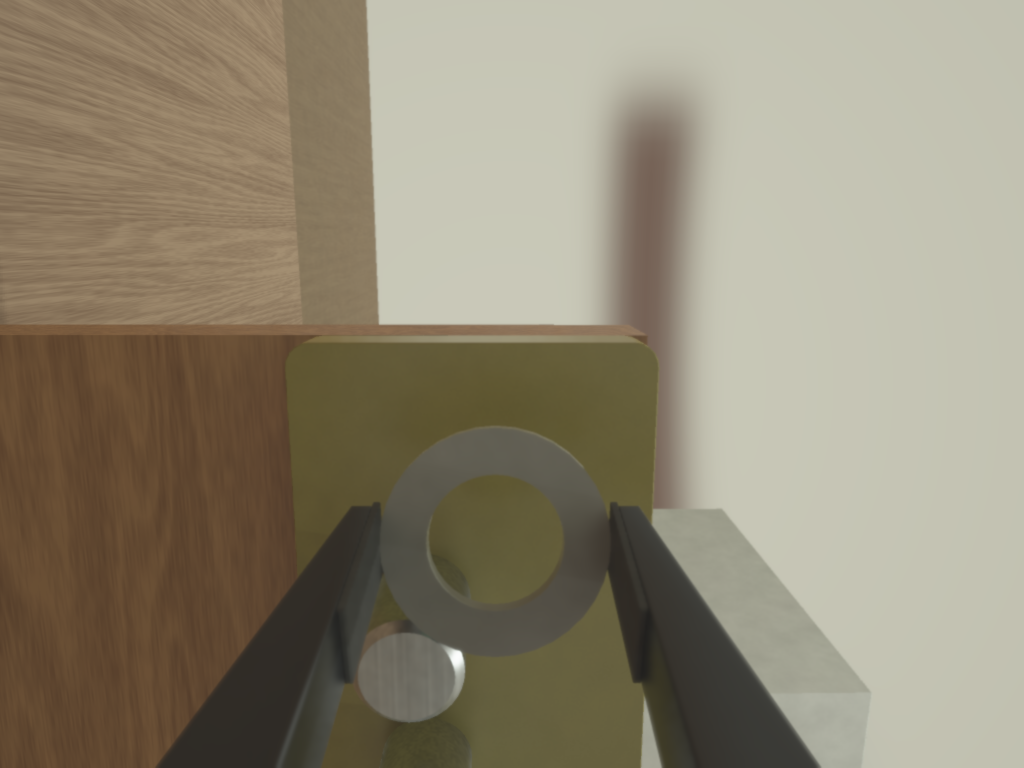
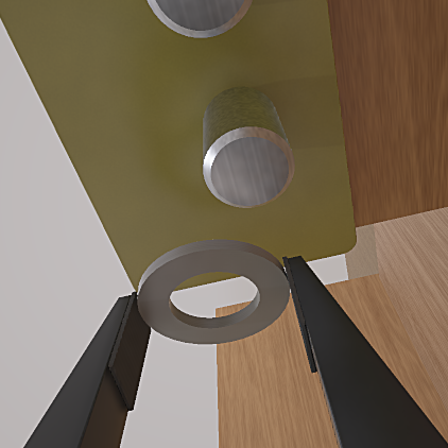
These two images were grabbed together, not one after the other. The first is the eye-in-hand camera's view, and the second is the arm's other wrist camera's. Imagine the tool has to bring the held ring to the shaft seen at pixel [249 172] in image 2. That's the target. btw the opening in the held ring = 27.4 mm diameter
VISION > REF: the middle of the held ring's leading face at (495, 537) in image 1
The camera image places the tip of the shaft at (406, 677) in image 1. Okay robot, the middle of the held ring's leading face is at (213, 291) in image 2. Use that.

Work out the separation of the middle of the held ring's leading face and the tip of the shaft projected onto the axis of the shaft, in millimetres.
5
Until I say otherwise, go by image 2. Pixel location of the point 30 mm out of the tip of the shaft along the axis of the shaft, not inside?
(262, 239)
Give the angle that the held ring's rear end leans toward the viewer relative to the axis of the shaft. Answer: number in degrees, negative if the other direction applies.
-8.5
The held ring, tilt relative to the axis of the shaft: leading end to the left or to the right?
left
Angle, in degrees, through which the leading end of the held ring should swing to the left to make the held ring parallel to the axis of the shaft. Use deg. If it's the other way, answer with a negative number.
-2.1
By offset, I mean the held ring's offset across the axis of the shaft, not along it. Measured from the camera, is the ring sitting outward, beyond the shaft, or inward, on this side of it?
Outward
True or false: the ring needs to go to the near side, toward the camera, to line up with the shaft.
True
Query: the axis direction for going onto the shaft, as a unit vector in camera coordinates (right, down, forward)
[-0.04, -0.52, 0.85]
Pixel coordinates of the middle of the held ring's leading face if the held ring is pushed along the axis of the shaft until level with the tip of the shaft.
(213, 280)
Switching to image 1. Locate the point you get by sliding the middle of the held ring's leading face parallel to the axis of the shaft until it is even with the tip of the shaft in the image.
(495, 528)
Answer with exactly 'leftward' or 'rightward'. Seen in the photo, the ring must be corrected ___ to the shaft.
leftward
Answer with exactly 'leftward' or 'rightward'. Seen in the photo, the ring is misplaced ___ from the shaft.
rightward
